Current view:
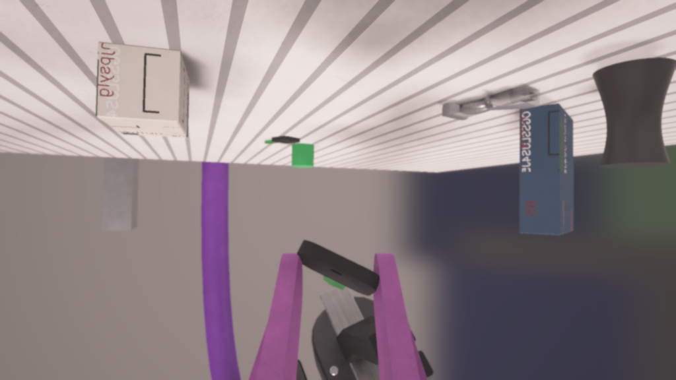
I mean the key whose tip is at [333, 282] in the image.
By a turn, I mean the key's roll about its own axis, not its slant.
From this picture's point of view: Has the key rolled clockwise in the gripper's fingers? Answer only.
yes
